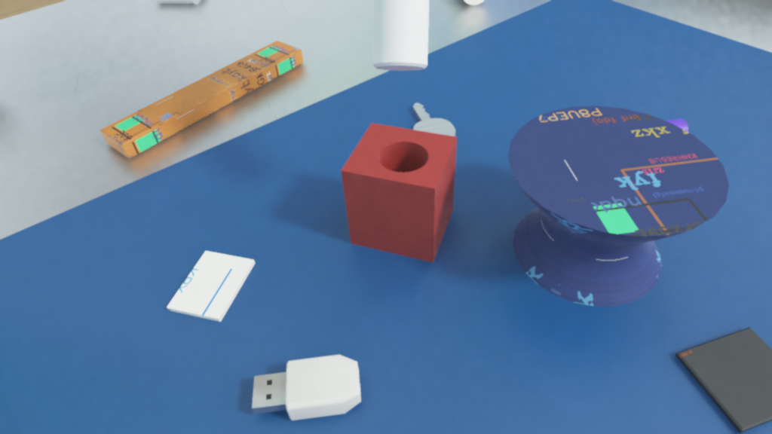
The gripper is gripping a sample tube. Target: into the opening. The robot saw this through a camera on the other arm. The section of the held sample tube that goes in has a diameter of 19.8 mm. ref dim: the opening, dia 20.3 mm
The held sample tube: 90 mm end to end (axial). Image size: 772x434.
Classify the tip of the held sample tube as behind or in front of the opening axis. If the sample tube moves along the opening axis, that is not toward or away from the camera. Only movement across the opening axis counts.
behind
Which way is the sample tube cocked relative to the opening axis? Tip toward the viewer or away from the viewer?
toward
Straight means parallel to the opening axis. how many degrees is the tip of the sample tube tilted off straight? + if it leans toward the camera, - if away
+34°
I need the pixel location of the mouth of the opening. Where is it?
[403, 156]
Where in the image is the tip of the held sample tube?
[399, 68]
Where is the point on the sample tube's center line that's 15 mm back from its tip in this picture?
[400, 24]
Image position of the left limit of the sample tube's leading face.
[375, 67]
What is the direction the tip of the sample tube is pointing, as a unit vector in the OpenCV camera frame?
[-0.01, 0.98, 0.18]
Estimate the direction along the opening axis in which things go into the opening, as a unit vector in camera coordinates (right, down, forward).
[0.05, 0.72, 0.70]
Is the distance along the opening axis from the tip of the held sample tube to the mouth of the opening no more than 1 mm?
no
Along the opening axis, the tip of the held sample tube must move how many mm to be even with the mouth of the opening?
36.8 mm
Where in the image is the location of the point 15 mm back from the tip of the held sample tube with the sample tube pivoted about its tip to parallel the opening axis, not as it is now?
[398, 28]
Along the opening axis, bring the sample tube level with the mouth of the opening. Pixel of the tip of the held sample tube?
[402, 150]
